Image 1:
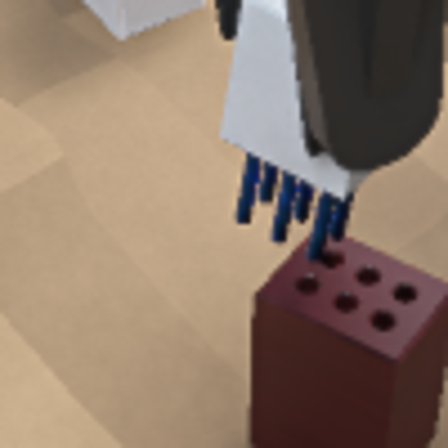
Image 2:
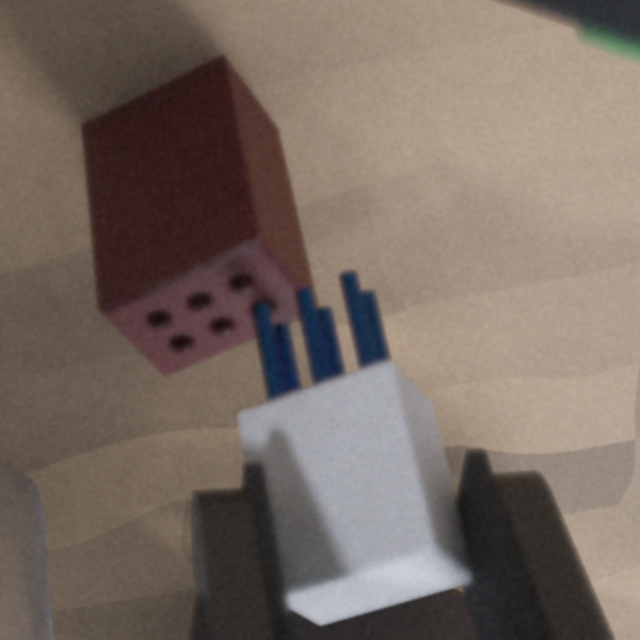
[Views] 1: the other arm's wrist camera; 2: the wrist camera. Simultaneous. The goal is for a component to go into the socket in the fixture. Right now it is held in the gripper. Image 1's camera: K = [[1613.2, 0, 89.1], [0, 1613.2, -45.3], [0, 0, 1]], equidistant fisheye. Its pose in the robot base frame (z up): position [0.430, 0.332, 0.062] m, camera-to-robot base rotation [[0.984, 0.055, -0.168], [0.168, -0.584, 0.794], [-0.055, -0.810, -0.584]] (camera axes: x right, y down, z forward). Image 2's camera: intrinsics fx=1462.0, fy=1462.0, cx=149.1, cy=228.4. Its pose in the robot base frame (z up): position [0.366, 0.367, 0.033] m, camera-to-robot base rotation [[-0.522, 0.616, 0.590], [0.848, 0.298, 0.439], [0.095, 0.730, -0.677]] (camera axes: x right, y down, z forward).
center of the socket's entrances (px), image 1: (356, 288)
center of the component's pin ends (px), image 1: (289, 227)
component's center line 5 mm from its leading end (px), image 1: (299, 181)
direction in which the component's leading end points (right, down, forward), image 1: [-0.09, 0.85, 0.51]
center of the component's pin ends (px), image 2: (313, 301)
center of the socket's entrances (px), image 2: (210, 314)
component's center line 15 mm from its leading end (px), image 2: (353, 491)
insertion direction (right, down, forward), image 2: [-0.09, -0.73, 0.68]
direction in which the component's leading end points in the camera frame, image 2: [-0.12, -0.83, 0.55]
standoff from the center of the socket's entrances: 1.5 mm
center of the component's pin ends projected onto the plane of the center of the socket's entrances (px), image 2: (310, 286)
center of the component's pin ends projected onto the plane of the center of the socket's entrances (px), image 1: (289, 240)

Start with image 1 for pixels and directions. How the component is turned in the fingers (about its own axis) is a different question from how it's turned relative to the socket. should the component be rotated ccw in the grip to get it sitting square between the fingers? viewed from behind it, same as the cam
no

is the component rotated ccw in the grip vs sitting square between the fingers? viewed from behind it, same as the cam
yes

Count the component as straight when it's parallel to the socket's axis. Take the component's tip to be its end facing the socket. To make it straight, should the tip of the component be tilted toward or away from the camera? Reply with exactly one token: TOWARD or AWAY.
AWAY

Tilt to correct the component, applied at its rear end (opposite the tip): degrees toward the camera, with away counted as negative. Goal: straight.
6°

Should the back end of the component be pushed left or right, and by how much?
Left, 7°

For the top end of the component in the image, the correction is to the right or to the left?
left

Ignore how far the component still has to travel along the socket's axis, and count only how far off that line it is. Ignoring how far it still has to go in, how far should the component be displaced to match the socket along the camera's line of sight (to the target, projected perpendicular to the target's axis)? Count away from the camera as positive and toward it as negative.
-5.0 mm

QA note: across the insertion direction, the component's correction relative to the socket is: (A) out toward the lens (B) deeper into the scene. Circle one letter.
A

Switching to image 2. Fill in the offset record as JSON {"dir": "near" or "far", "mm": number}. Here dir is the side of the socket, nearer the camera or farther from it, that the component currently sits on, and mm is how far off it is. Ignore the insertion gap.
{"dir": "near", "mm": 1.1}

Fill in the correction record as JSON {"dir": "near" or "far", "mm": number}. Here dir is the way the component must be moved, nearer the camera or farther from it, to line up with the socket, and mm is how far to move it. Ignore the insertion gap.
{"dir": "far", "mm": 1.1}
